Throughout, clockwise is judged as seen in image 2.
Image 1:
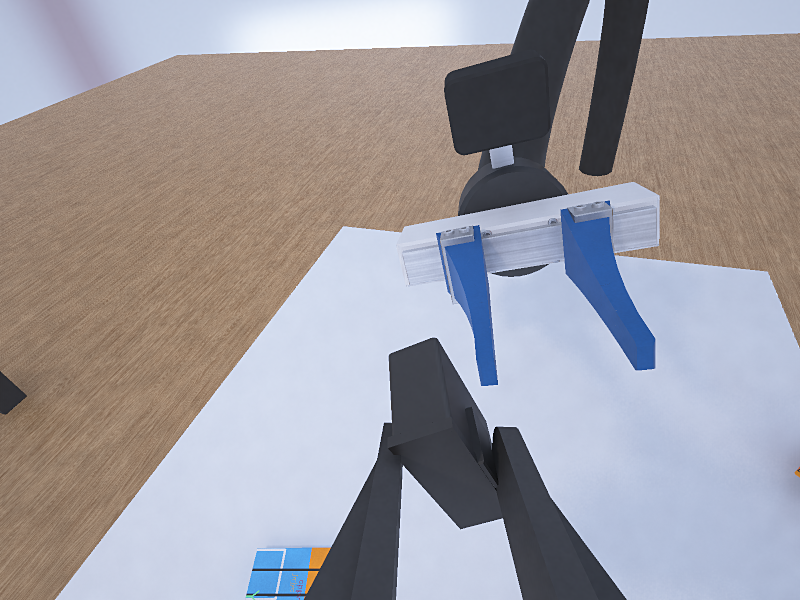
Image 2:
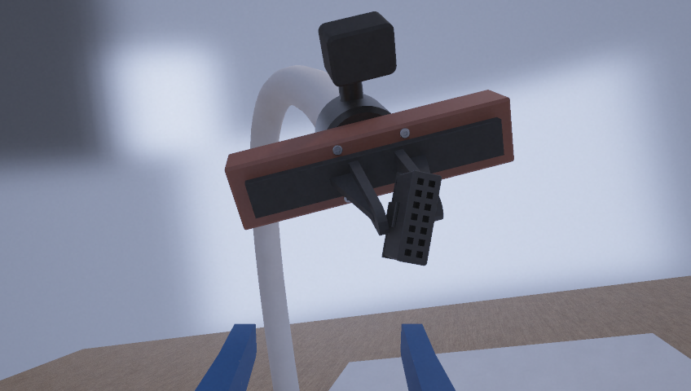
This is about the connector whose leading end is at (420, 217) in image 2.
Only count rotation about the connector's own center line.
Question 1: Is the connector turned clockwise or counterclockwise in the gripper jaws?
Clockwise
